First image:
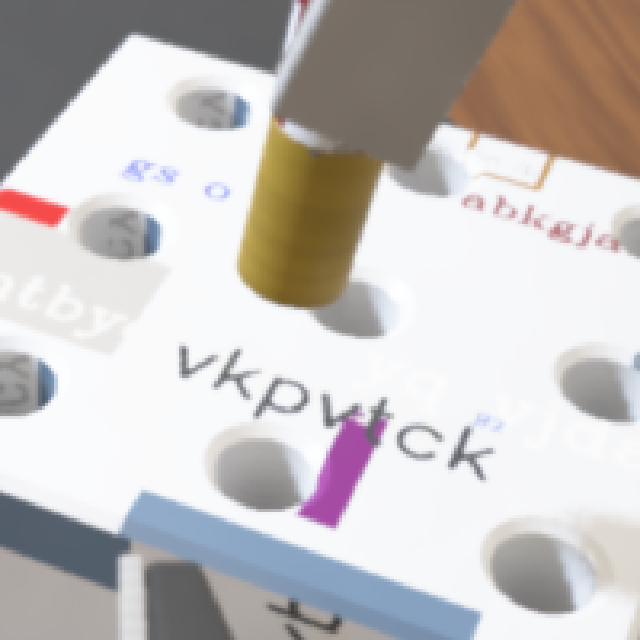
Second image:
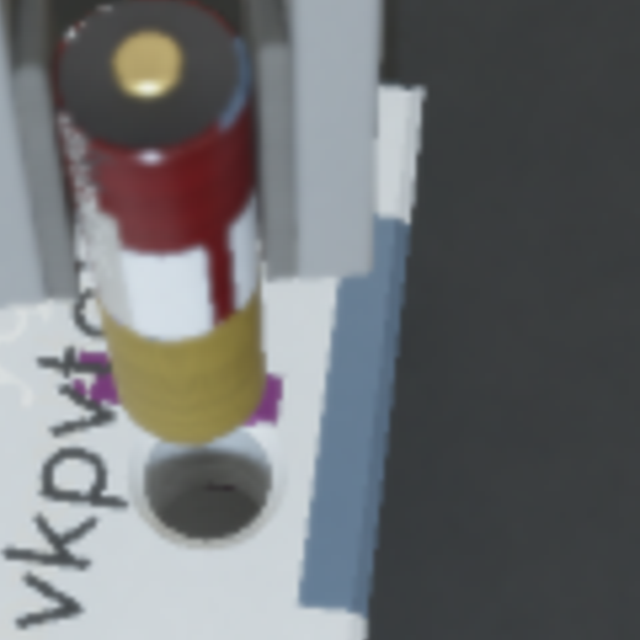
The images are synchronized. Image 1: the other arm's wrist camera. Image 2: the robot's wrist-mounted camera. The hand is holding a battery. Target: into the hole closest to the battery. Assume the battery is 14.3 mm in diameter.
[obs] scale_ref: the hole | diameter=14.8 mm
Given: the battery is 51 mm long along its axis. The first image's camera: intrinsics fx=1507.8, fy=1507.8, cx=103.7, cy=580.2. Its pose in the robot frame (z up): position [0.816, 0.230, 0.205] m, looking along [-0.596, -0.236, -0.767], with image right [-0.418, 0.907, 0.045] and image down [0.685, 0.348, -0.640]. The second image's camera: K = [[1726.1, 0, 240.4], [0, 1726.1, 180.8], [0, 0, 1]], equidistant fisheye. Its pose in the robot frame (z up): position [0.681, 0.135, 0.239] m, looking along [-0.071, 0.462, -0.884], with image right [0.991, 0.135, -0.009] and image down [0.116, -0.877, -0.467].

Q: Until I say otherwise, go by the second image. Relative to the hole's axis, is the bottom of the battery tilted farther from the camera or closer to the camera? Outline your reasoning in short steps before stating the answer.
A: Bottom at [191, 378]
50 mm back along its center line: [148, 70]
If it were straight, that would be at [166, 113]
The difference has a component of 45.2 px farther from the camera
At about 12.32 px/mm, that's 45.2 / 12.32 = 3.7 mm
Its top leans asin(3.7 / 50) = 4° that way, so its bottom points closer to the camera
=> Closer
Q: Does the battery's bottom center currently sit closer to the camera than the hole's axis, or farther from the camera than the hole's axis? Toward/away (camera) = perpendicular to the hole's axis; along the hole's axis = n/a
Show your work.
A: The second image: bottom at [191, 378], hole at [206, 473]
The first image: bottom at [290, 274], hole at [266, 466]
Let g be the gap along the axis, d the offset away from the second image's camera, and s the offset to the right in the second image
s ≈ -0.7 mm
In the second image it looks 9.2 mm out along the axis: 0.31 g + 0.95 d + 0.01 s = 9.2
In the first image it looks 24.0 mm out along the axis: 0.71 g - 0.71 s = 24.0
Solving: g = 33.1 mm, d = -1.1 mm
=> Closer
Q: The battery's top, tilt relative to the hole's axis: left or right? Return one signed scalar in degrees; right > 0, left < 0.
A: -1
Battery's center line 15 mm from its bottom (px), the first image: [318, 173]
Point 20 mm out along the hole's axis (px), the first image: [285, 359]
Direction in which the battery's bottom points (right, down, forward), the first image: [-0.12, 0.64, 0.76]
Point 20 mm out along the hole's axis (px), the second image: [201, 412]
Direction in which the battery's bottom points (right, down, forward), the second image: [0.03, 0.53, 0.85]
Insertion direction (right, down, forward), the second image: [0.01, 0.47, 0.88]
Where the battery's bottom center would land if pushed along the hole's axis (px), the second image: [201, 484]
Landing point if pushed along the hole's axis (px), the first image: [258, 460]
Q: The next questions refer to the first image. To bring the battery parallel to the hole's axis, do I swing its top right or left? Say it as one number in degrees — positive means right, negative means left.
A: -4
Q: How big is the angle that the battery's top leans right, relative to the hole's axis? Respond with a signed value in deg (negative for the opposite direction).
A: 4
